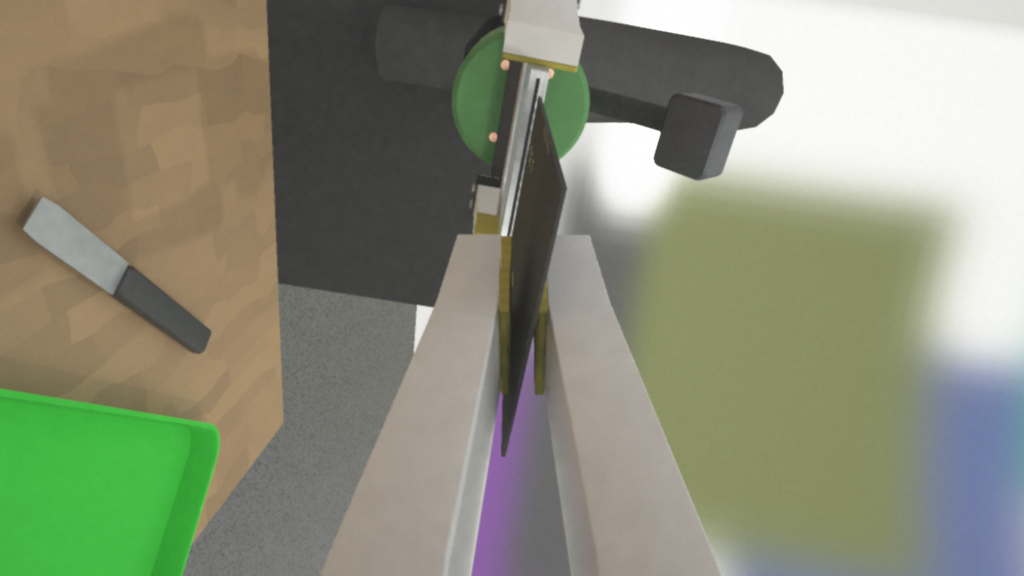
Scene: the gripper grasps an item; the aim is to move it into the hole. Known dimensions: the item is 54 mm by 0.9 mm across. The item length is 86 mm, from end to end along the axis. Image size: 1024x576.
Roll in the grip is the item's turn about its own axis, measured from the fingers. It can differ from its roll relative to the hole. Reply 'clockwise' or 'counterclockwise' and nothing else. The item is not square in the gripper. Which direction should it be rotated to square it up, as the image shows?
counterclockwise
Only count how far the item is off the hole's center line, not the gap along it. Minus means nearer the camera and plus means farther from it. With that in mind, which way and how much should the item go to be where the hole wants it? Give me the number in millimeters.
-3.0 mm
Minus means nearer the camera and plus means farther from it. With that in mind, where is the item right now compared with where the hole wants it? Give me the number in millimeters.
+3.0 mm
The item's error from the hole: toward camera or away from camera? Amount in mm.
Away from camera, 3.0 mm.
